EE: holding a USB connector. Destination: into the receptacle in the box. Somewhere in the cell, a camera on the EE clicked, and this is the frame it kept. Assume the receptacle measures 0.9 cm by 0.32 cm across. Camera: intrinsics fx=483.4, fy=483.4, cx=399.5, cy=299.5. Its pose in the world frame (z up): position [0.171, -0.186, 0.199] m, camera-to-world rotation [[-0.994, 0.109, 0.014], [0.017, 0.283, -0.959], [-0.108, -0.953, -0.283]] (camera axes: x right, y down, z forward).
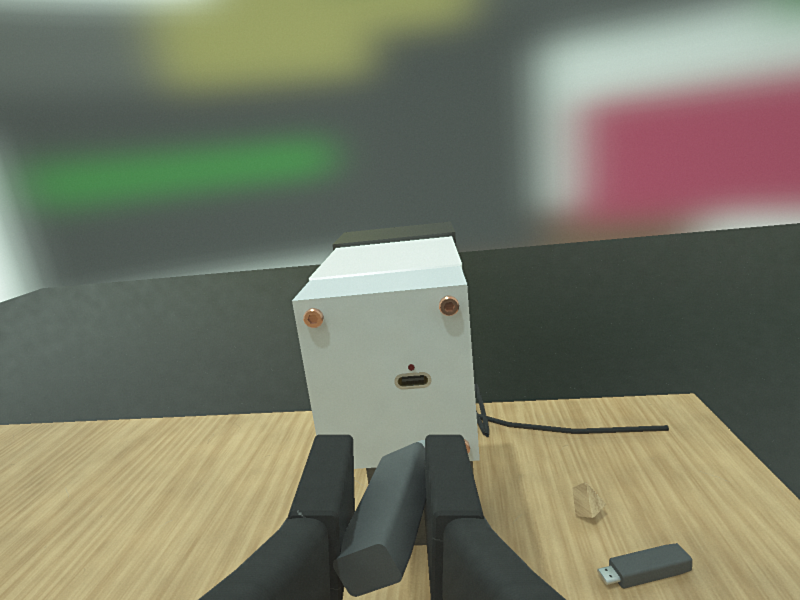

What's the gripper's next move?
Swing the USB connector's back end 10° right and 5° away from the camera, pivoting on its tip. Turn it 24° clockwise, as seen from its back end. Shift the USB connector 1 mm left and 6 mm towards the camera. Then slide it straight in.
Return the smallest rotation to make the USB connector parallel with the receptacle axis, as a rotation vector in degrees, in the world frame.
[-6, 0, 9]
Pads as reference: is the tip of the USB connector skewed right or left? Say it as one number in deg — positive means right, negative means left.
12
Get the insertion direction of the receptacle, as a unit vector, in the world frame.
[-0.06, -1.00, 0.00]
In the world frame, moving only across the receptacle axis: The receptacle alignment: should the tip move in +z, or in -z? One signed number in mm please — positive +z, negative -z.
6
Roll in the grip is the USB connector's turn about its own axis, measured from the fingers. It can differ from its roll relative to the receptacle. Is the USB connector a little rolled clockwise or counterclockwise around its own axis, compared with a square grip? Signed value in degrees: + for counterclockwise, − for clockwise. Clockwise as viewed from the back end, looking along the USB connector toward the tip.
30
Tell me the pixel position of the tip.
(413, 448)
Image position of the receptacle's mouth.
(412, 380)
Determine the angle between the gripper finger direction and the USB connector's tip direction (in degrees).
12
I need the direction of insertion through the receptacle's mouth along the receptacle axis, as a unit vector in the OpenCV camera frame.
[0.04, -0.29, 0.96]
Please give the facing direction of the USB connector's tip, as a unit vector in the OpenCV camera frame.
[0.21, -0.19, 0.96]
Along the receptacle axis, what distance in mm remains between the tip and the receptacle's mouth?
25 mm
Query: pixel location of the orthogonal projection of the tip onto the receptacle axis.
(411, 427)
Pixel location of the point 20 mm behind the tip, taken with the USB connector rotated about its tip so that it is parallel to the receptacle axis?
(412, 503)
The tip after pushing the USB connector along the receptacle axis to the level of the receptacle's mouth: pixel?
(415, 399)
